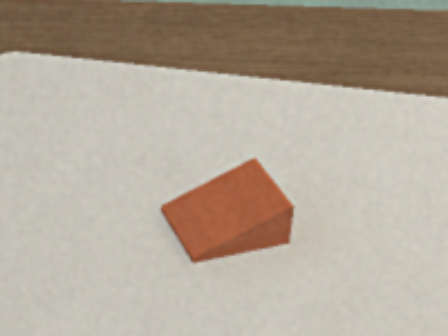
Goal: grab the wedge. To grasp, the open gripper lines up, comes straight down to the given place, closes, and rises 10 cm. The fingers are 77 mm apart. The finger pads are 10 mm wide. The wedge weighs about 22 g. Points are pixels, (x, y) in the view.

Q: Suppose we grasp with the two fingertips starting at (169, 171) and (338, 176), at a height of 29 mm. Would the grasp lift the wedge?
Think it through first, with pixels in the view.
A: Way in: clear.
Between the pads: nothing. They close 8 mm short of it.
Answer: No
